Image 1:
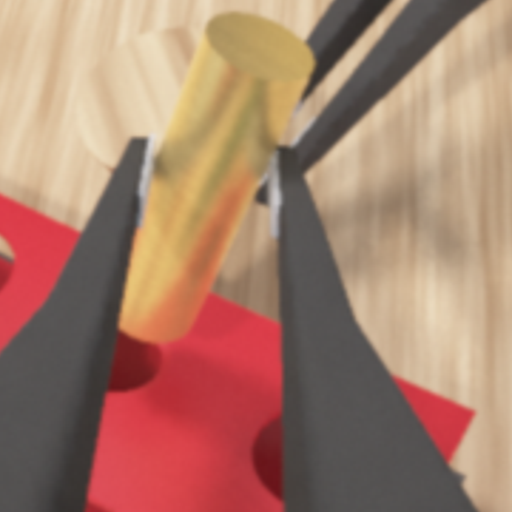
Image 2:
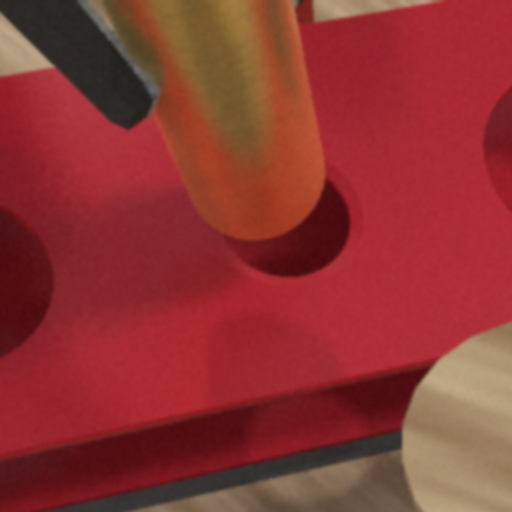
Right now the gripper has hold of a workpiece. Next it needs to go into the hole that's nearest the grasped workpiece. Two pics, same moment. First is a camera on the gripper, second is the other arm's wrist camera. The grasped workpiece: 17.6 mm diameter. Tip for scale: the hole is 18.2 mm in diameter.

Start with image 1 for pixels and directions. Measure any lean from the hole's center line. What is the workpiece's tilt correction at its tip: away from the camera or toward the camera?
The tip needs 2° toward the camera.

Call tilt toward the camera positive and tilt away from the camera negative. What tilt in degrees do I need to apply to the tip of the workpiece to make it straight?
+2°

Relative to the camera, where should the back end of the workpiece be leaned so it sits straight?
Away from the camera

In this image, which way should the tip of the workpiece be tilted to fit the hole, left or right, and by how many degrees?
Right, 15 degrees

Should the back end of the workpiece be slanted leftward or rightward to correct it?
It should be slanted leftward.

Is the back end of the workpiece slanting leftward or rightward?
It slants rightward.

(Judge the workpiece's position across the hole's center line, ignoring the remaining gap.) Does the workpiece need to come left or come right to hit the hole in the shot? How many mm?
Left, 6.2 mm

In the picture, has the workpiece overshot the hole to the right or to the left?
It has overshot to the right.

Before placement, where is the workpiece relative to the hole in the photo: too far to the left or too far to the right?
It's too far to the right.

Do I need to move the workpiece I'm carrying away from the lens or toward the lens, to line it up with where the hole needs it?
I need to move it away from the lens.
